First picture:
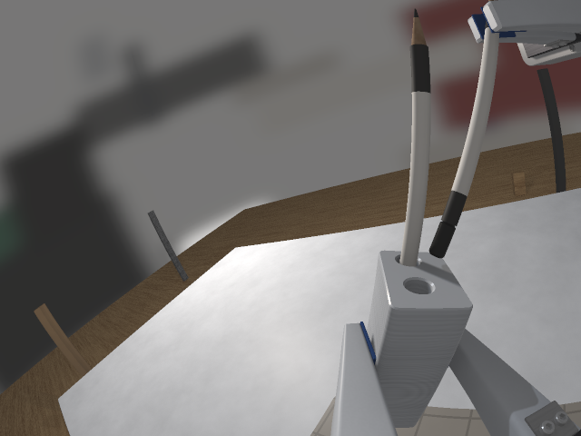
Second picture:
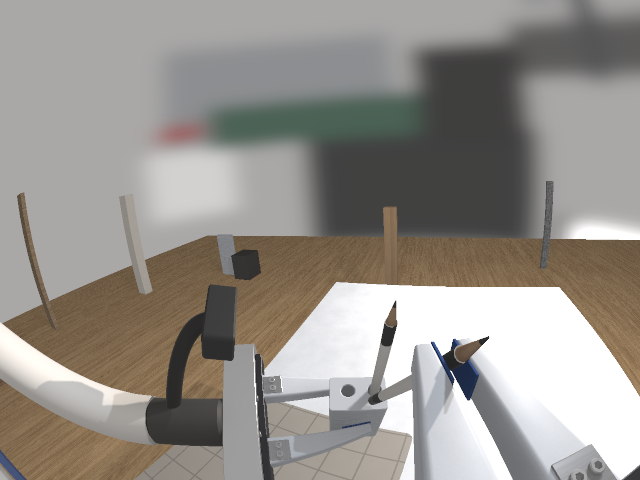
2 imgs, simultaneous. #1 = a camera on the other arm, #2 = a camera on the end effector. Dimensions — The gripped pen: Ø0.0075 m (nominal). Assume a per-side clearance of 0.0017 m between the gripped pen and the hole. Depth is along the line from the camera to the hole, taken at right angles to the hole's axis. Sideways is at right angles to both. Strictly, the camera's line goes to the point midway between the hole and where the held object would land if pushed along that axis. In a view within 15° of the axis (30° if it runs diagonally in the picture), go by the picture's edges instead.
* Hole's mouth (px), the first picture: (419, 285)
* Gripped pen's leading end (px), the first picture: (435, 255)
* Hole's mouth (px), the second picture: (347, 390)
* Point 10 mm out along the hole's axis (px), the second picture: (348, 385)
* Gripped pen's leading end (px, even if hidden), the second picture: (372, 400)
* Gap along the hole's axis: 4 mm
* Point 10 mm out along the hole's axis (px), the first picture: (424, 260)

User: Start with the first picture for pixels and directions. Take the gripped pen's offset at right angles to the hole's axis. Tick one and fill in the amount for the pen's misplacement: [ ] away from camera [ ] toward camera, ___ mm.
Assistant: Away from camera, 21 mm

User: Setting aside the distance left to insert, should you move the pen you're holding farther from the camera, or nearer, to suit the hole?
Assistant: Nearer
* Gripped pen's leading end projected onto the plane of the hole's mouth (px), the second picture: (372, 402)
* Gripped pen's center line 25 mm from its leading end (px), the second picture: (382, 396)
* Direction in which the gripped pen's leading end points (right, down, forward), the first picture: [-0.31, 0.93, 0.20]
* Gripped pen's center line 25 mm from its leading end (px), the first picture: (457, 199)

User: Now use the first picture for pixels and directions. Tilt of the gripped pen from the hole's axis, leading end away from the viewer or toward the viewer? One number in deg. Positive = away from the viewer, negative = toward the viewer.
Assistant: -14

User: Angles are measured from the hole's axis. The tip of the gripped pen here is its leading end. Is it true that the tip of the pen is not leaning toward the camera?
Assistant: No

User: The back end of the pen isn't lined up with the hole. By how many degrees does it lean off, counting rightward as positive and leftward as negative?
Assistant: +13°
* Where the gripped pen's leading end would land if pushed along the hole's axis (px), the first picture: (433, 263)

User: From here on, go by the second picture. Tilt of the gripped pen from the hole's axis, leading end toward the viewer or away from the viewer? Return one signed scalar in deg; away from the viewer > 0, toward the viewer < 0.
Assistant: 15

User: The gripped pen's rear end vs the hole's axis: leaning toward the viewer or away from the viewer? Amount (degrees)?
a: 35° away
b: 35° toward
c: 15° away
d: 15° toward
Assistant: d

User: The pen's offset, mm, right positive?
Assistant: 20 mm
